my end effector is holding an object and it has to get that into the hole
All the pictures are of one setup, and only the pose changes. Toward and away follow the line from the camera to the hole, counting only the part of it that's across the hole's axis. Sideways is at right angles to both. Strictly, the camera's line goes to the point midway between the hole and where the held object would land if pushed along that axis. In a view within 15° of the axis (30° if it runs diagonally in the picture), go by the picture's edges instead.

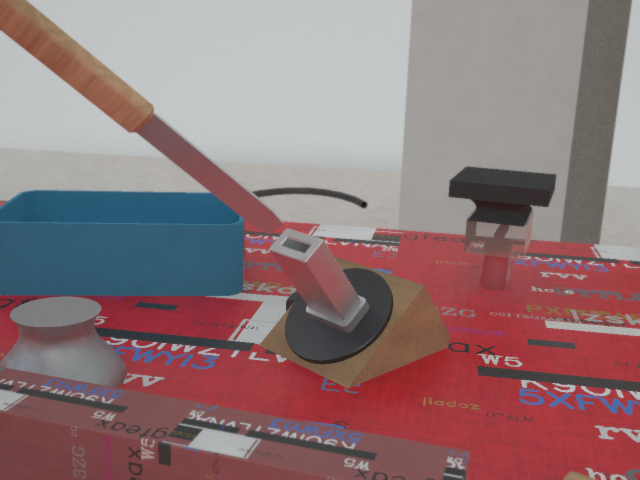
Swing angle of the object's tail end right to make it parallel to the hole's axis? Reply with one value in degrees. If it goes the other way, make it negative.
+16
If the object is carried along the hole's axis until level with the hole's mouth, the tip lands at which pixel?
(289, 248)
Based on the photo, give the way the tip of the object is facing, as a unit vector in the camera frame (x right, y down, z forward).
[0.70, 0.58, 0.42]

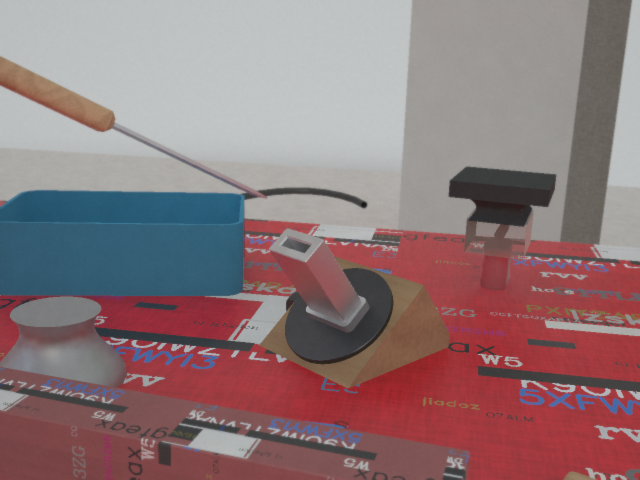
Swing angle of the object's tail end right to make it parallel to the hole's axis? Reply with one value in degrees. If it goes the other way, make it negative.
+27
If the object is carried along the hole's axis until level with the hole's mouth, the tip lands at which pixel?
(290, 239)
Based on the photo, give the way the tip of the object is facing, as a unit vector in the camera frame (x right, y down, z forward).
[0.77, 0.36, 0.53]

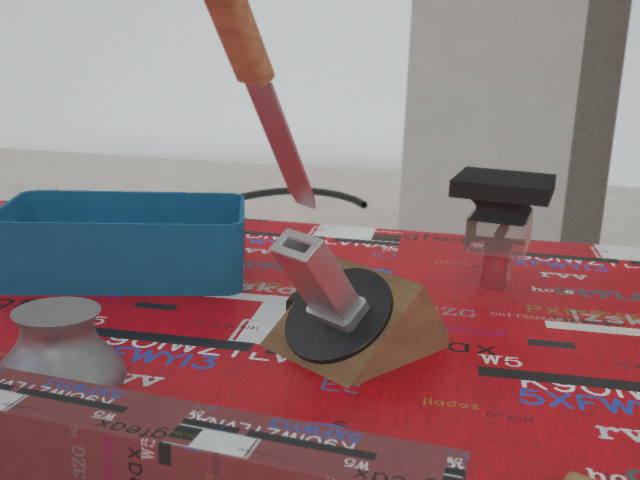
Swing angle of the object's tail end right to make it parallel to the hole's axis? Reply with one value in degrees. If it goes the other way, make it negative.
-7
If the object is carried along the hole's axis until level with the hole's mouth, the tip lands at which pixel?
(319, 226)
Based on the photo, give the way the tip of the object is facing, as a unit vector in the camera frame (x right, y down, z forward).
[0.24, 0.60, 0.76]

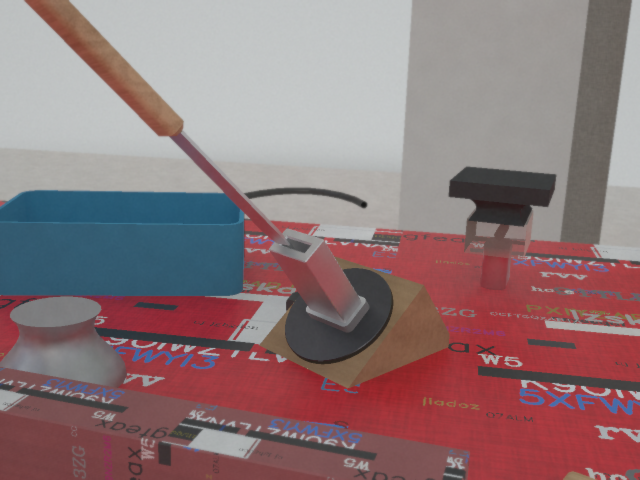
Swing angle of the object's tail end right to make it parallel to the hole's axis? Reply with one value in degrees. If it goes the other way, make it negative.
+9
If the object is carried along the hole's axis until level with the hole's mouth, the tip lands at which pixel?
(285, 246)
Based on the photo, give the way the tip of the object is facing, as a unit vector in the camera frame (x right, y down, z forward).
[0.58, 0.62, 0.52]

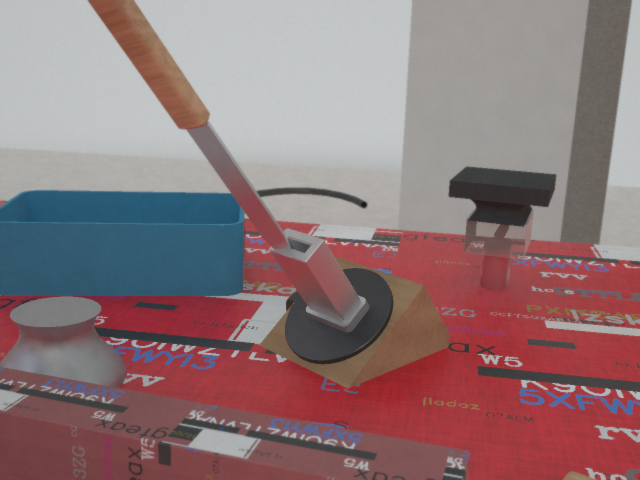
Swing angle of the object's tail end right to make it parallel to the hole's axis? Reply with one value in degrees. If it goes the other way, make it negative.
+1
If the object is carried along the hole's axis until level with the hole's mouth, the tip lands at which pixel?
(282, 249)
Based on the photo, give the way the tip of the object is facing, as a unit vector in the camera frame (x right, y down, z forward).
[0.44, 0.69, 0.58]

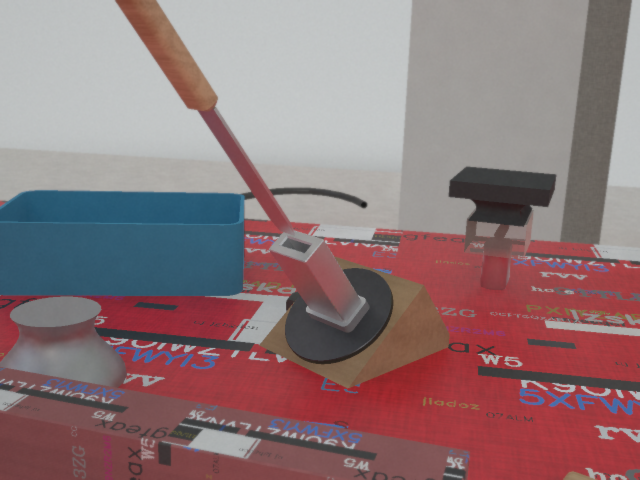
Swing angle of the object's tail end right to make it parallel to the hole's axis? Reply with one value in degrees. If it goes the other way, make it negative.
0
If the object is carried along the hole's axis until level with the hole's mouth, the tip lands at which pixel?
(295, 244)
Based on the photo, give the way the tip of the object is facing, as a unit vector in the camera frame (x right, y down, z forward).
[0.42, 0.67, 0.62]
